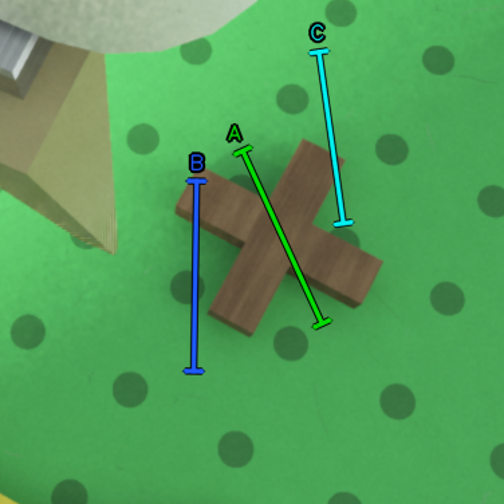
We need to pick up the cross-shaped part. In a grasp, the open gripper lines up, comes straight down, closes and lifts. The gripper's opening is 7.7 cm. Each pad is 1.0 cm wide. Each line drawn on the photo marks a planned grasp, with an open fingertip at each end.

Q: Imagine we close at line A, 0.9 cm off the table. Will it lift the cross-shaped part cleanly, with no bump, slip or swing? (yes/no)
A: yes
